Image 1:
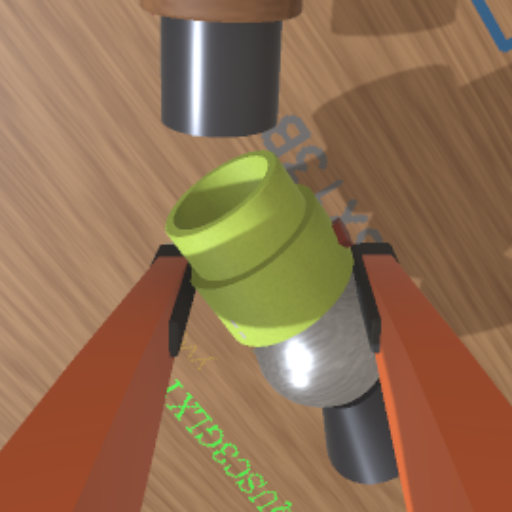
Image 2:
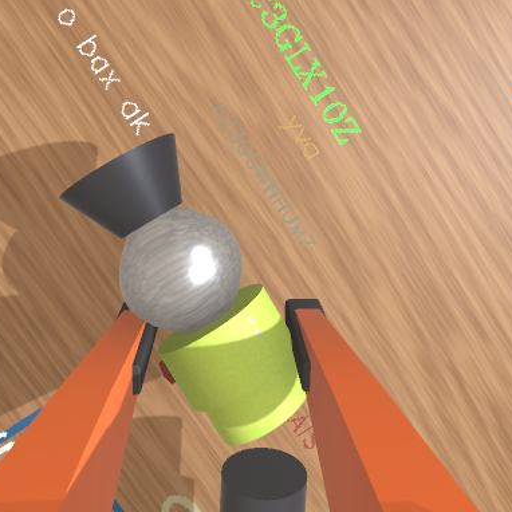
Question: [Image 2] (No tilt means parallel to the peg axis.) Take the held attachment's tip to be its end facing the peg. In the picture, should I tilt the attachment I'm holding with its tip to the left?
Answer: Yes

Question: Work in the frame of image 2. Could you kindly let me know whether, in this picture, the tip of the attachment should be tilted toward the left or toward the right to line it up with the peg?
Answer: The tip should be tilted toward the left.

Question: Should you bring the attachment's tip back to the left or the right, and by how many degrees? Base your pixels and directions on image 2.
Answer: The left, 34°

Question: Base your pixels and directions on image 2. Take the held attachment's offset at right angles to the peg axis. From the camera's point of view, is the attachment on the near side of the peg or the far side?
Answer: The far side.

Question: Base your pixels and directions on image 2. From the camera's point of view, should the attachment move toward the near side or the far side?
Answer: Toward the near side.

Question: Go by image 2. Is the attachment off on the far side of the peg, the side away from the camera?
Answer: Yes
